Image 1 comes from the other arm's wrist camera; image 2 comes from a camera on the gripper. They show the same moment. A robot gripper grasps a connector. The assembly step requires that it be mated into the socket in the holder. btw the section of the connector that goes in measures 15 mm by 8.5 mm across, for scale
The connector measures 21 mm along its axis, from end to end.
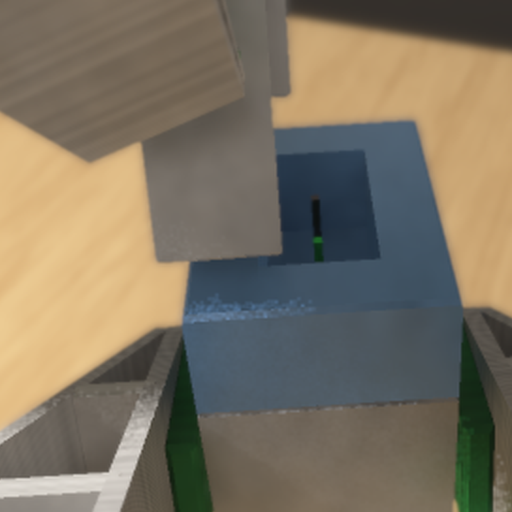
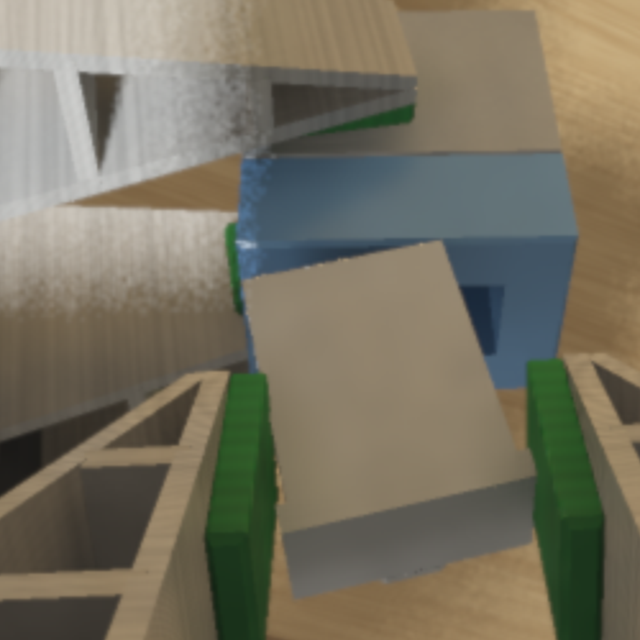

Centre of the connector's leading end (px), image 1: [221, 216]
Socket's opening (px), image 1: [315, 202]
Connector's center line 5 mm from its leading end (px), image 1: [215, 153]
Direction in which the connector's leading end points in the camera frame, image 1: [0.04, 0.93, 0.38]
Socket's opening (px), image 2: [405, 322]
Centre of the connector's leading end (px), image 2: [344, 293]
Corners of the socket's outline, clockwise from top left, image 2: [307, 288], [505, 285], [496, 355], [310, 358]
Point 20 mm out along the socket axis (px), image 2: [418, 547]
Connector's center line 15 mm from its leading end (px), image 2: [391, 460]
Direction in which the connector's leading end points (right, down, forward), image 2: [-0.22, -0.70, 0.68]
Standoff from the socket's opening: 2.6 mm
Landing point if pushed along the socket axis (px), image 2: [344, 266]
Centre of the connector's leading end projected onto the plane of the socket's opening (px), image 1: [225, 244]
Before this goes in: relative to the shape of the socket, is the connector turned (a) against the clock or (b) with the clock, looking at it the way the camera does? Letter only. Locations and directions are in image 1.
a
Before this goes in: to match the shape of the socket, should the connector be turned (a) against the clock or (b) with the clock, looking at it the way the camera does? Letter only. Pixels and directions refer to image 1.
b
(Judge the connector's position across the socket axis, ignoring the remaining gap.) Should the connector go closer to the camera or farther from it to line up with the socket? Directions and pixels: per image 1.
Farther
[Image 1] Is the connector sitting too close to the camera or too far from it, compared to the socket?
Too close
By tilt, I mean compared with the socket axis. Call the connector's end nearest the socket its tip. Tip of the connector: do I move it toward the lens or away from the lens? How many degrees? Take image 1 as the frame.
Away from the lens, 11.4°
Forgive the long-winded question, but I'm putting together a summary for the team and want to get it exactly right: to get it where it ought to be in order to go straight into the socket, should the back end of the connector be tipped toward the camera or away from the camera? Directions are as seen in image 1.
Toward
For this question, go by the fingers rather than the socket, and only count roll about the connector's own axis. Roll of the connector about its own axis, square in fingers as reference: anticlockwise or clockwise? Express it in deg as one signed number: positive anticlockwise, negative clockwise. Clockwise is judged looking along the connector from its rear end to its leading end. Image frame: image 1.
-0.1
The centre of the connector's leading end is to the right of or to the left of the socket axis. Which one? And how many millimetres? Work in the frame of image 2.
4.6 mm left
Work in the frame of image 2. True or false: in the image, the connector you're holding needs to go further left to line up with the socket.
False
